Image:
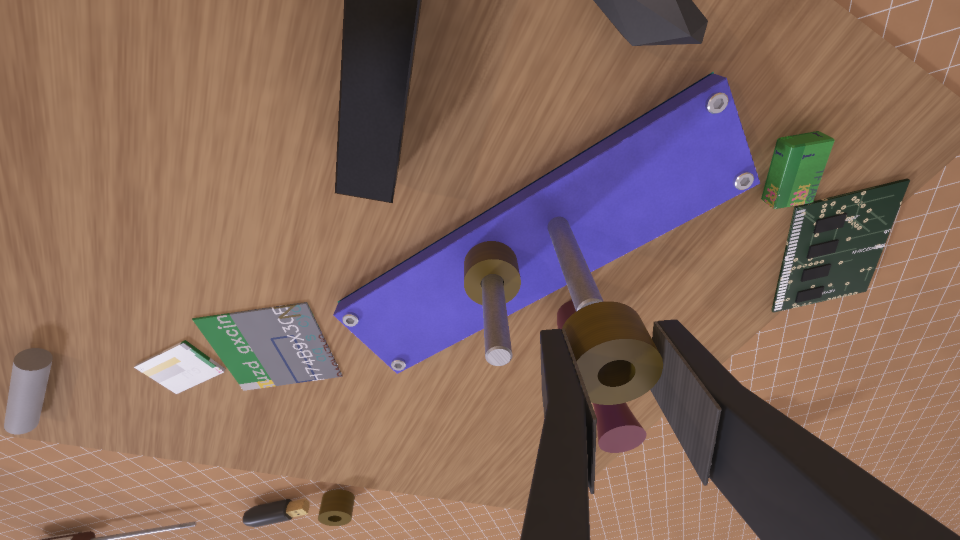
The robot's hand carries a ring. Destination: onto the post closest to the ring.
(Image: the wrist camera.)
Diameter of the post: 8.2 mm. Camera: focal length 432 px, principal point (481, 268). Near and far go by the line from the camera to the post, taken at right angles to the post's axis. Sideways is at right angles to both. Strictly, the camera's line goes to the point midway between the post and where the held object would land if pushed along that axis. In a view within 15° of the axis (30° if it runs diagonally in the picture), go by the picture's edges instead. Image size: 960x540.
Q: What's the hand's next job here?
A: It's lined up and straight, so push it straight on.
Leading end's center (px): (600, 333)
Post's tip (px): (591, 311)
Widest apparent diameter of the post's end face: 25 px
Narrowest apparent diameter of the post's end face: 19 px
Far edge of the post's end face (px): (595, 320)
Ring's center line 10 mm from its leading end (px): (611, 360)
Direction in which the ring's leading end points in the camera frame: [-0.03, -0.53, 0.85]
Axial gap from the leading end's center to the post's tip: 9.4 mm
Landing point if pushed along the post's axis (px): (591, 311)
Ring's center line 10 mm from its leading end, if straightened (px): (611, 360)
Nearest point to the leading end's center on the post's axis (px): (600, 333)
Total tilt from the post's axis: 0.0°
